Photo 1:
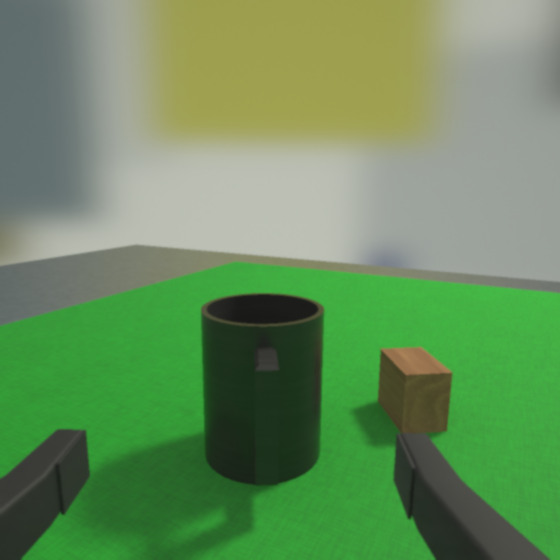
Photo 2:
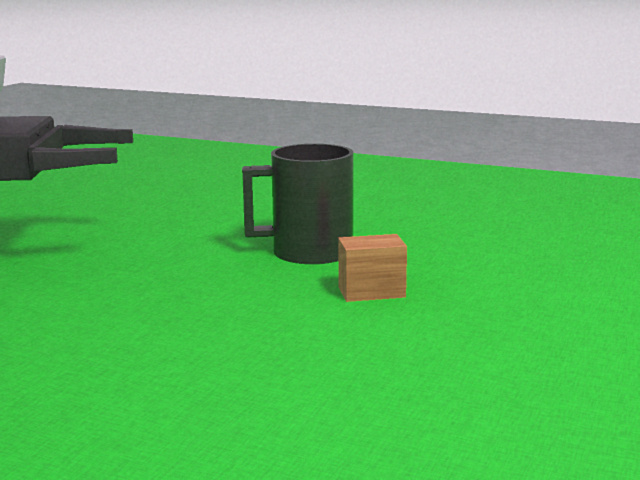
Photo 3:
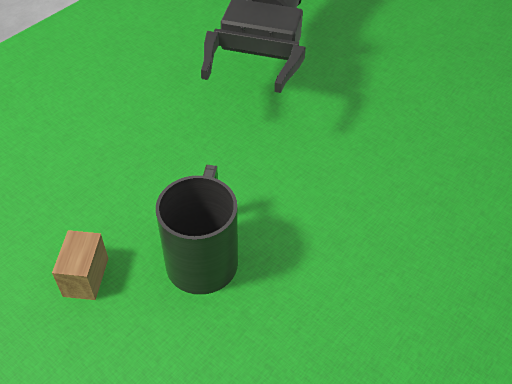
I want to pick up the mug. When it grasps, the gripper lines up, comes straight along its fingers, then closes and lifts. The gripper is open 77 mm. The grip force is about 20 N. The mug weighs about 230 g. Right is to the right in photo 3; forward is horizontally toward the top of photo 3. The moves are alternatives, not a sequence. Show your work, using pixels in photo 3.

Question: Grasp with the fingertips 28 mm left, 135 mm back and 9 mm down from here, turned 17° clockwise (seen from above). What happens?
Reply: Open fingertips: (178, 162) and (243, 193)
Their height above the table: 100 mm
Way in: clear.
The fingers overlap it by 3 mm from their tips.
They only catch its edge, so the first finger pushes it aside.
Answer: A finger catches its edge, and pushes it aside.

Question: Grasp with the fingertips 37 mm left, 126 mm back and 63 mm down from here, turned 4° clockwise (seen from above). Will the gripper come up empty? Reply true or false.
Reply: Open fingertips: (170, 195) and (238, 213)
Their height above the table: 45 mm
Way in: clear.
The fingers overlap it by 24 mm from their tips.
Width at the pads: 10 mm
Once gripped, the pads press on it about 5° from head-on.
Weight: about 230 g
Center of mass: (201, 235)
The pads can hold that.
Answer: false

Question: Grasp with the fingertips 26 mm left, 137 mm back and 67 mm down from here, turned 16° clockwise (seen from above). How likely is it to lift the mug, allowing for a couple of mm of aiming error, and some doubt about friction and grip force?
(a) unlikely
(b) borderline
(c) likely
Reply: Open fingertips: (184, 200) and (245, 230)
Their height above the table: 41 mm
Way in: clear.
The fingers overlap it by 29 mm from their tips.
Width at the pads: 10 mm
Once gripped, the pads press on it about 10° from head-on.
Weight: about 230 g
Center of mass: (201, 235)
The pads can hold that.
Answer: c
